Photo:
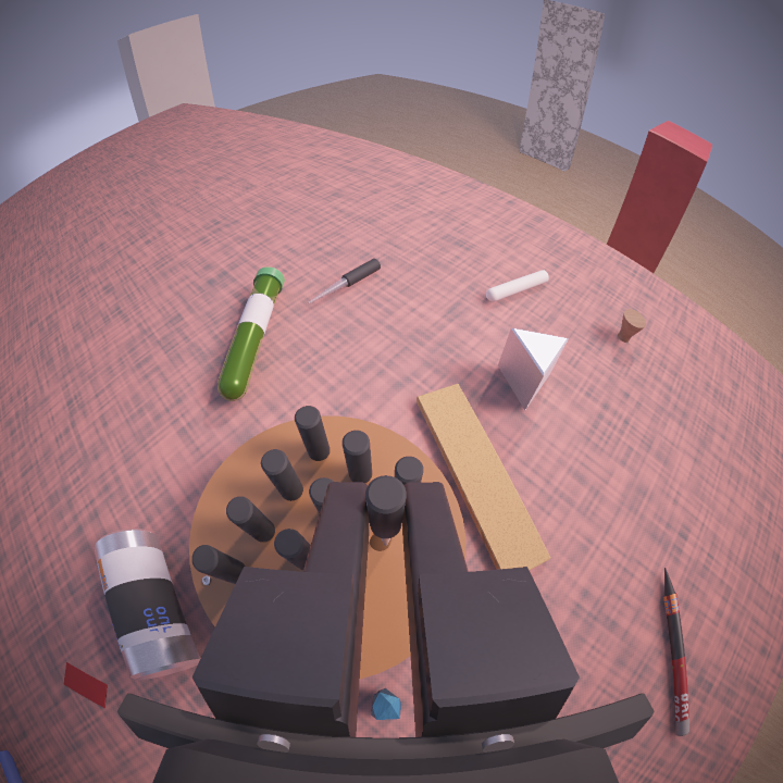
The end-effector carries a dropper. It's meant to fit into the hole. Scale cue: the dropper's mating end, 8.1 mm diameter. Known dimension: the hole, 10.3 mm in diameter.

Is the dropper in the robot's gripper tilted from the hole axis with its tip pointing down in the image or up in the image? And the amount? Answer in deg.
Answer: 0°

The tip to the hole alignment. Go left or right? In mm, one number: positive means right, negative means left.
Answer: -2.7

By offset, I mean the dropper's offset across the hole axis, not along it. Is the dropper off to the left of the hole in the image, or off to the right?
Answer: It's off to the right.

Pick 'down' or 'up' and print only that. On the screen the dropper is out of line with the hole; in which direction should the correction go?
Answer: up

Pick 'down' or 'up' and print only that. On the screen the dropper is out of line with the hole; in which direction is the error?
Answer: down
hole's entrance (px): x=379, y=540
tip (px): x=385, y=544
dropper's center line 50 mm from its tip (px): x=385, y=517
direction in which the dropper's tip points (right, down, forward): [0.00, 0.58, 0.82]
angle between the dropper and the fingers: 48°

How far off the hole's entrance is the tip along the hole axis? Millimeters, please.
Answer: Hard to tell when looking along the axis: about 0 to 10 mm. A look from the side would help.
